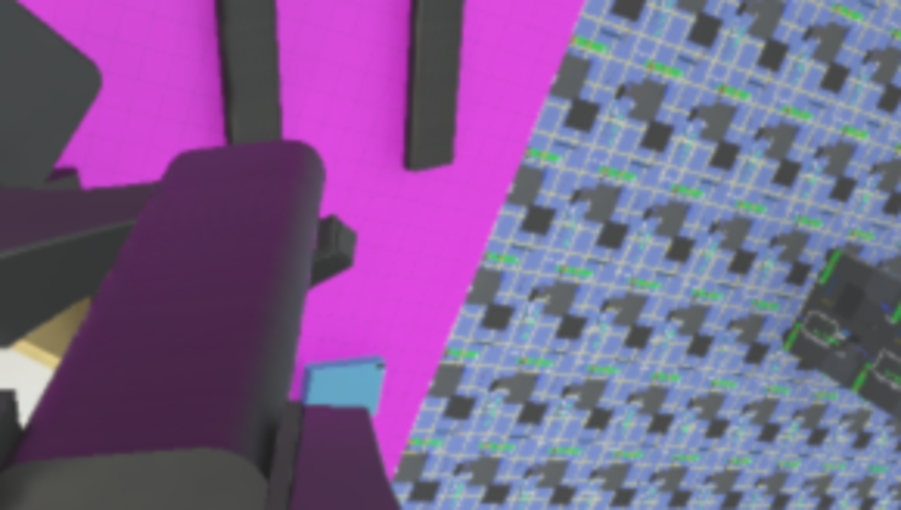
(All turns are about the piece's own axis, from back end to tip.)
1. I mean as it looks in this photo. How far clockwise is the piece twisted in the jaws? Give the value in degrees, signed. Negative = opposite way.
-7
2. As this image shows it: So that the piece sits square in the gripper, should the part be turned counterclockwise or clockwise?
Clockwise
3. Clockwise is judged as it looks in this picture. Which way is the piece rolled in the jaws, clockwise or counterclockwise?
Counterclockwise
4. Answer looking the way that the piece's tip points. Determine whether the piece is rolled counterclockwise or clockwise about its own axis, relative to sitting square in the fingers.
Counterclockwise
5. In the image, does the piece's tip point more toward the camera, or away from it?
Away
